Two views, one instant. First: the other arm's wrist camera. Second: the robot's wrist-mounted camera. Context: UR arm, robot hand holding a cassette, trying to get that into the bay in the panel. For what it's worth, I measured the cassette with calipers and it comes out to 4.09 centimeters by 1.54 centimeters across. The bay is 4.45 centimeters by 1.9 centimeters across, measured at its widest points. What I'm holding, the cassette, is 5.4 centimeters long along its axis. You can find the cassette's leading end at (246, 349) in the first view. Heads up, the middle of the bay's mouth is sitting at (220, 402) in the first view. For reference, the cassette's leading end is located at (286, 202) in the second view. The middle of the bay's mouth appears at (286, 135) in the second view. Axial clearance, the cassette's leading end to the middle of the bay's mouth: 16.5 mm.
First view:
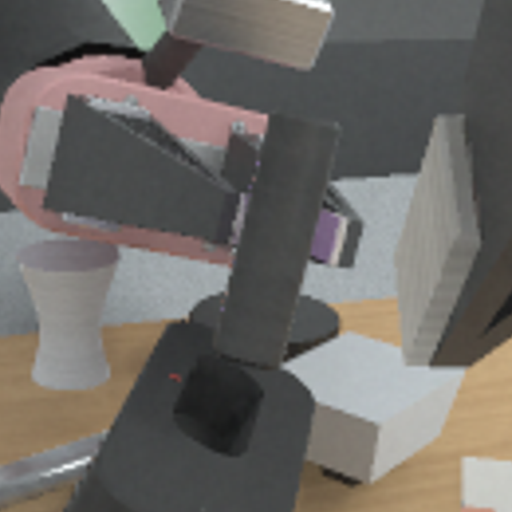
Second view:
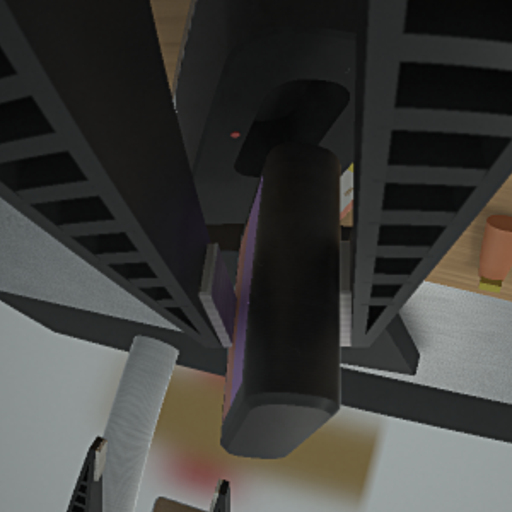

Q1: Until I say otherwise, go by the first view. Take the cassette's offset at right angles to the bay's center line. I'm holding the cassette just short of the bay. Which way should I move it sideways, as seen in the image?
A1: Right.

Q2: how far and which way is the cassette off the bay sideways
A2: 1.1 mm left

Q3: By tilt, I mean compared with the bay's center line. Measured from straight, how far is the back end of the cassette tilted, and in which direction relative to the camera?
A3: 13.0°, away from the camera

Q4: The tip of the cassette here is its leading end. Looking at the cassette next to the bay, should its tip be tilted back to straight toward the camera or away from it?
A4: Its tip should be tilted back away from the camera.

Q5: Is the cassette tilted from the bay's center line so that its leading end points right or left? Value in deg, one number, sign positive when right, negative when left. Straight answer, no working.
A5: 16.2

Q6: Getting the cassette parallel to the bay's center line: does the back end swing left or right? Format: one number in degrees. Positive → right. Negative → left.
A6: 16.2

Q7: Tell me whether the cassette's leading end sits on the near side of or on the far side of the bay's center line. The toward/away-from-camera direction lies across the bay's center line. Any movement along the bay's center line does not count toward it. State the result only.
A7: near side

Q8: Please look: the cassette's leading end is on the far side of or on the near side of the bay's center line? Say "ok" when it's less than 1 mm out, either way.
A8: near side

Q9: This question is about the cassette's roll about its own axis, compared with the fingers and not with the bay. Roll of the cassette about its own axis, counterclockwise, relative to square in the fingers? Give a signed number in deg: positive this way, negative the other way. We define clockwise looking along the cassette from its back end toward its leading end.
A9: -19.6

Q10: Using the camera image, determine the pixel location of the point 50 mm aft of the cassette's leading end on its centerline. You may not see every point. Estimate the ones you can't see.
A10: (300, 133)

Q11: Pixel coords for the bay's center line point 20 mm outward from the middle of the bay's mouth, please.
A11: (260, 335)

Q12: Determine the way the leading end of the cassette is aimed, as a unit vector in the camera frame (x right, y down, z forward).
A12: [-0.23, 0.95, 0.23]

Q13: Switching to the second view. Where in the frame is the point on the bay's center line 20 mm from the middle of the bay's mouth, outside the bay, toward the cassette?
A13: (297, 211)

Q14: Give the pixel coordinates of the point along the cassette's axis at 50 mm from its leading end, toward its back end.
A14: (272, 414)

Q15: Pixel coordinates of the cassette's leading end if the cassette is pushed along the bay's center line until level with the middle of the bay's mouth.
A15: (277, 141)

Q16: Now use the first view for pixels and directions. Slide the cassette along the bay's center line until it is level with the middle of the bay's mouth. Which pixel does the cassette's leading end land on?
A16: (213, 405)

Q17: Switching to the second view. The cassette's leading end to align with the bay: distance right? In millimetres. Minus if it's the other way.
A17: 2.3
